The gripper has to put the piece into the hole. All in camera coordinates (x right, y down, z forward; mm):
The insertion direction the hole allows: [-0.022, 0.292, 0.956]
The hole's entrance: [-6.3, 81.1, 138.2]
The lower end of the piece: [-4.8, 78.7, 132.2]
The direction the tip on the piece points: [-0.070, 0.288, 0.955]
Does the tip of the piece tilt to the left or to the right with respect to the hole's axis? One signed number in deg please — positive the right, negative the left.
-3
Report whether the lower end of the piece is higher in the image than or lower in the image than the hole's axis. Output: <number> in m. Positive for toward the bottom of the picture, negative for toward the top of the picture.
-0.0006
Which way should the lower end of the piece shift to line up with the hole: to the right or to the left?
left
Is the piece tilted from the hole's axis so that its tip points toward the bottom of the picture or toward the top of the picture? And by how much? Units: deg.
0 deg
